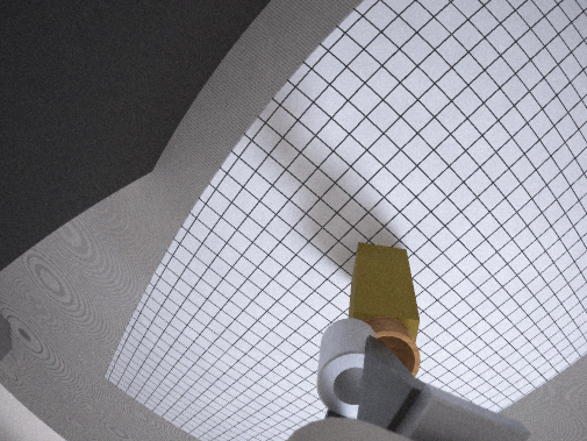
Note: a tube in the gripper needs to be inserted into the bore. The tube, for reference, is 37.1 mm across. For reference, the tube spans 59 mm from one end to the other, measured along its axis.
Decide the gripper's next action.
Move the tube 21.5 mm right and 18.6 mm away from the camera. Then push it straight in.
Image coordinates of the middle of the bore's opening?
[386, 363]
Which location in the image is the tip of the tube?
[349, 345]
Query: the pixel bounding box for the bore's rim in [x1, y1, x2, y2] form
[357, 336, 414, 388]
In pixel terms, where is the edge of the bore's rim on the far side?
[391, 387]
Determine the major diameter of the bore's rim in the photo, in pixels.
57 px
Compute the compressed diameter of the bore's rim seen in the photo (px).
52 px
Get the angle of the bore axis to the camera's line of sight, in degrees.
22.5 deg
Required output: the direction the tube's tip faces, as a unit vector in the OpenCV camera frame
[-0.06, -0.06, 1.00]
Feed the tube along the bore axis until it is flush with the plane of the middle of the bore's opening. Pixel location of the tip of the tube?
[349, 344]
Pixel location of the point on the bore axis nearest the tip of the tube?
[387, 364]
